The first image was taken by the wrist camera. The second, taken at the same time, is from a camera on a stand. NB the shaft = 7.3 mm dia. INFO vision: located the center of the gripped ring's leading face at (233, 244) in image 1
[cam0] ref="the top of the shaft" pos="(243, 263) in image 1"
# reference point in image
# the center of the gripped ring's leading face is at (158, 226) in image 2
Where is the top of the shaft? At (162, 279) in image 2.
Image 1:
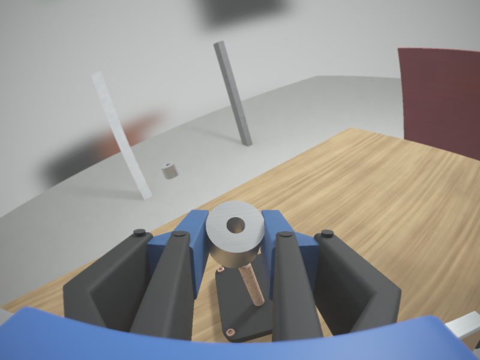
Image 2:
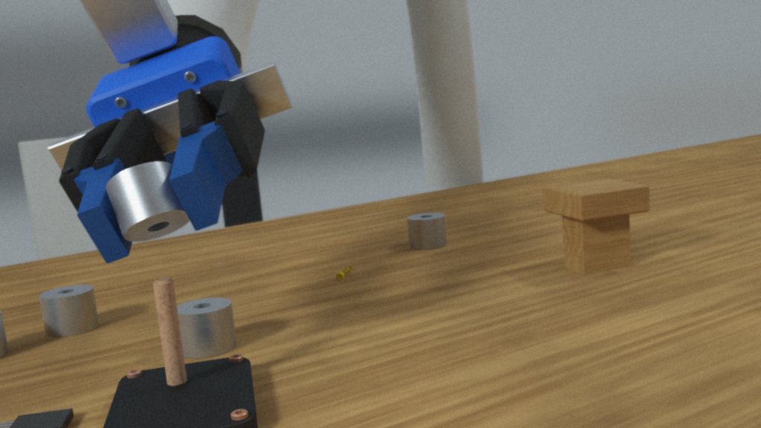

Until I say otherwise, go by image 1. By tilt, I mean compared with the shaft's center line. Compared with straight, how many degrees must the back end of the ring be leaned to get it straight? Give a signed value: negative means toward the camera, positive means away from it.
+28°
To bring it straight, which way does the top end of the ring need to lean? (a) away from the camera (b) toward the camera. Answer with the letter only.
a
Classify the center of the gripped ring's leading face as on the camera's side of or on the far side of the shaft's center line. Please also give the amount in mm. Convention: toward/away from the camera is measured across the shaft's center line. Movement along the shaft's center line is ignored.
3 mm to the camera's side
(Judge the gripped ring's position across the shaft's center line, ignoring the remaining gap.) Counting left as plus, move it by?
-1 mm
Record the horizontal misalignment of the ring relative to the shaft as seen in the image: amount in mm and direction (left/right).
1 mm left
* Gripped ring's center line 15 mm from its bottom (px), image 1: (235, 230)
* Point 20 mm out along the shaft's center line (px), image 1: (233, 238)
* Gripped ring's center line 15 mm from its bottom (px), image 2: (145, 190)
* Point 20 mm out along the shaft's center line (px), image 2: (155, 226)
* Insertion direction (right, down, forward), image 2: [0.08, 0.98, 0.18]
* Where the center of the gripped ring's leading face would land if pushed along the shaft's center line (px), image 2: (165, 276)
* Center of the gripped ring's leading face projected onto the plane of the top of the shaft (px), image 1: (243, 268)
